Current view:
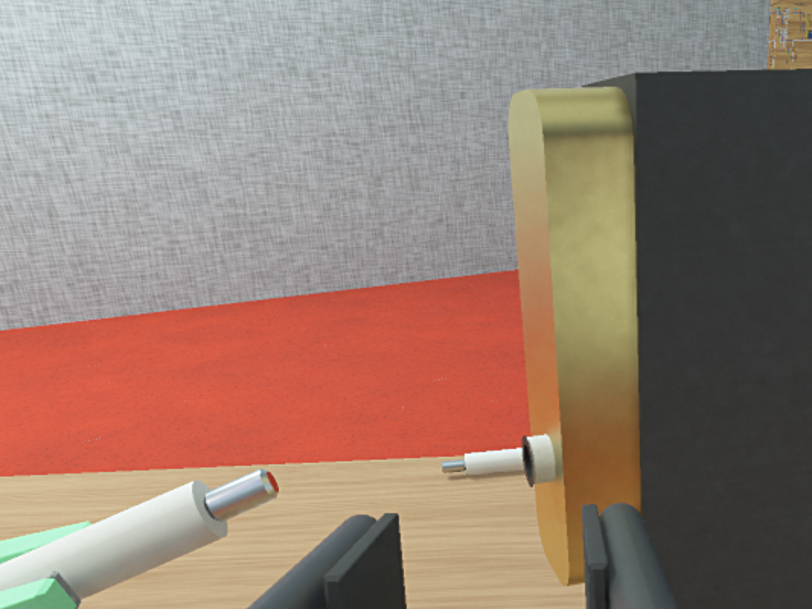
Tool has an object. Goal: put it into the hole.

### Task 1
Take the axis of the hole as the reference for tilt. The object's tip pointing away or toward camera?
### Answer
toward
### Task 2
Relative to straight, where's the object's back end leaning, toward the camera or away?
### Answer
It's leaning away from the camera.
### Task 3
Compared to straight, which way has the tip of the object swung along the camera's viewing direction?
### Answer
Toward the camera
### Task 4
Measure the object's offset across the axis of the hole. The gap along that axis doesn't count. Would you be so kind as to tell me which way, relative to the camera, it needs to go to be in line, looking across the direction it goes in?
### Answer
Toward the camera
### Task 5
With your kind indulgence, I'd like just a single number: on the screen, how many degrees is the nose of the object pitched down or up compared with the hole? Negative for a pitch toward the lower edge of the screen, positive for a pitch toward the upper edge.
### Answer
+15.6°
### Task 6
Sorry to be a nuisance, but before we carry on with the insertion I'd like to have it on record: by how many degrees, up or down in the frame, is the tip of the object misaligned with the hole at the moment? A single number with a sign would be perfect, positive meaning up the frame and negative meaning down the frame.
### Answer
+15.6°
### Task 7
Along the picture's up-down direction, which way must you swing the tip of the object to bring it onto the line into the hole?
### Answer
Downward
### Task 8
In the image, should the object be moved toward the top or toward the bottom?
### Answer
Bottom
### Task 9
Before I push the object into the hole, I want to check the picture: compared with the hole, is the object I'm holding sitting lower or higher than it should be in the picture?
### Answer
higher
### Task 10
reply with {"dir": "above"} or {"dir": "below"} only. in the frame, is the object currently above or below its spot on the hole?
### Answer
{"dir": "above"}
